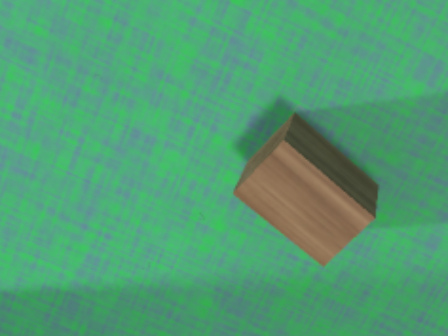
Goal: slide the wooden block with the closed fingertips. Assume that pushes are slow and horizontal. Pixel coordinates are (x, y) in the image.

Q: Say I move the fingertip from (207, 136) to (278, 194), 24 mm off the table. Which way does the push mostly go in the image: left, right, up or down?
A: right

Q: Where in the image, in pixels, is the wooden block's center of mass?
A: (309, 189)

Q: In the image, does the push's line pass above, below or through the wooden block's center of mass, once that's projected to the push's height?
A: Below it

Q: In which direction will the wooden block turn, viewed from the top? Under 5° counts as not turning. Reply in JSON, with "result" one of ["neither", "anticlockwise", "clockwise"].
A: {"result": "anticlockwise"}
